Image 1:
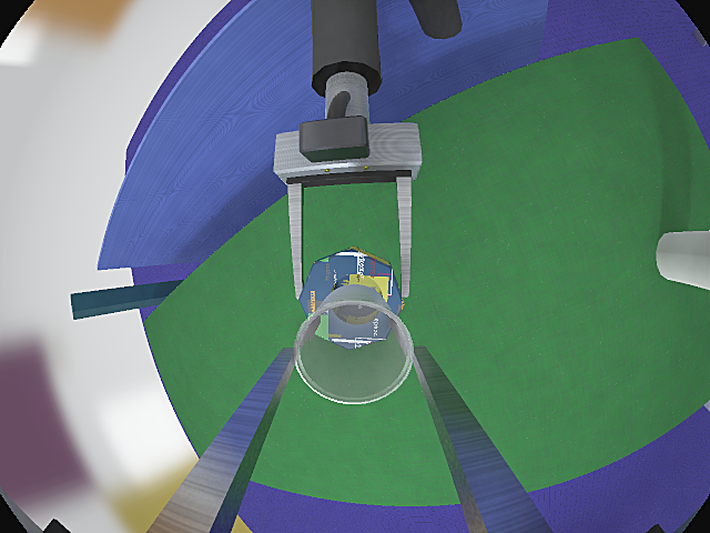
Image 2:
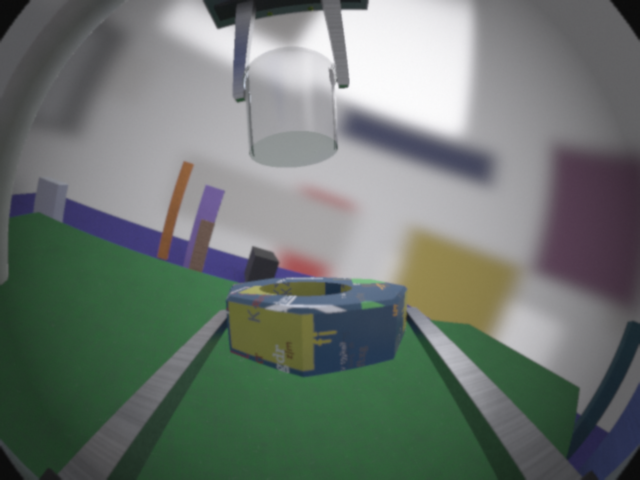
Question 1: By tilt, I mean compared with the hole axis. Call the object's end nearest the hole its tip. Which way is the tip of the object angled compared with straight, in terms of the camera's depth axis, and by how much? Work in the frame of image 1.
Away from the camera, 2°

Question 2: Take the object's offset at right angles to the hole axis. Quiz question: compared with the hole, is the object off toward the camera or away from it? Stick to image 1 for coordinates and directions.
Toward it

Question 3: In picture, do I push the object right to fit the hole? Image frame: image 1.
No

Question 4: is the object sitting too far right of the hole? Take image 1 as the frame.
yes

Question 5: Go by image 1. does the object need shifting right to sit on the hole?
no

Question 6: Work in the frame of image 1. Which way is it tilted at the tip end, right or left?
left

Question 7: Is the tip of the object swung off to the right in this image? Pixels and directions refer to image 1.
No.

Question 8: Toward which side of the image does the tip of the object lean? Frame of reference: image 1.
Left
